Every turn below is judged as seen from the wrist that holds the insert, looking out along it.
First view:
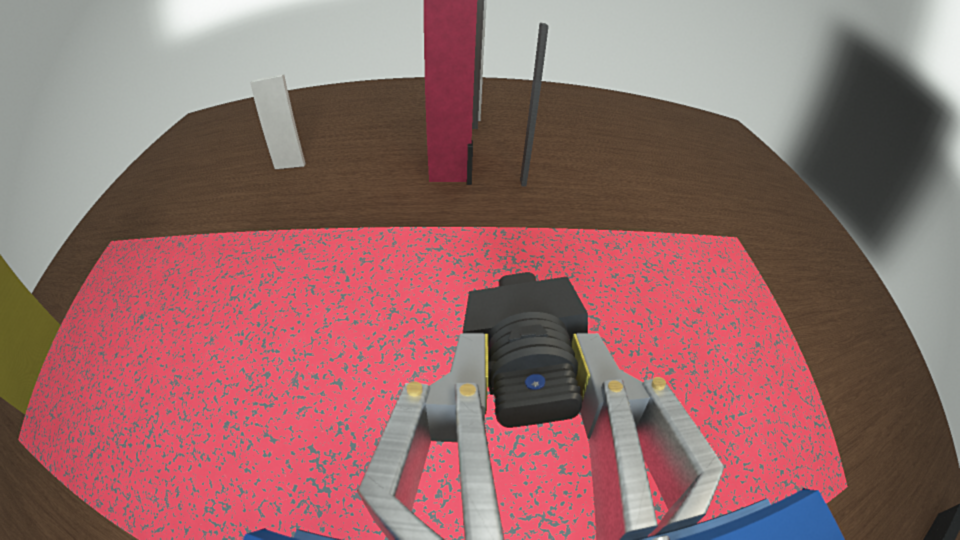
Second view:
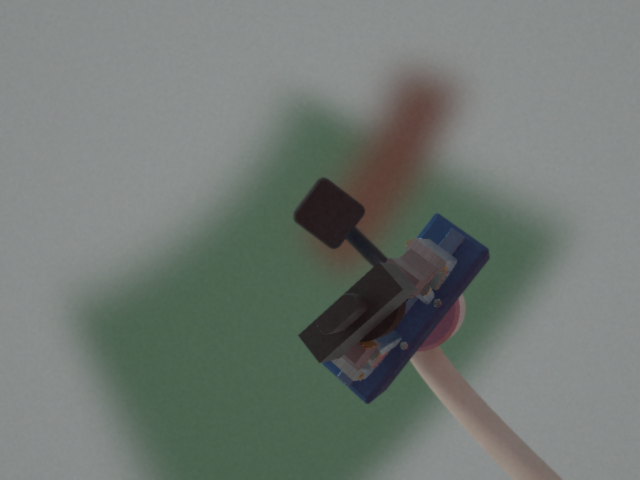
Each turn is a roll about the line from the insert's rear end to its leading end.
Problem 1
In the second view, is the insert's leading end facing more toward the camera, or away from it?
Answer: Toward
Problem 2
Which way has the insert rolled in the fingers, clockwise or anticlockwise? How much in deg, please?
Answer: 11 deg anticlockwise
